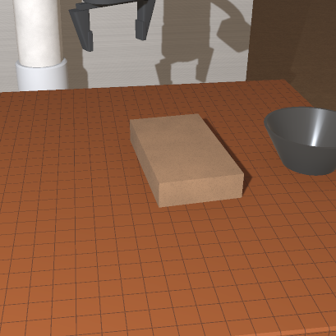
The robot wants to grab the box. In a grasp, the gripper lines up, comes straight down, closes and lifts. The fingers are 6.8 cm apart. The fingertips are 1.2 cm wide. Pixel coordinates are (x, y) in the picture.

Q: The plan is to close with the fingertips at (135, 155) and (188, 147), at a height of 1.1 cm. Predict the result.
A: A finger hits the box on the way in.
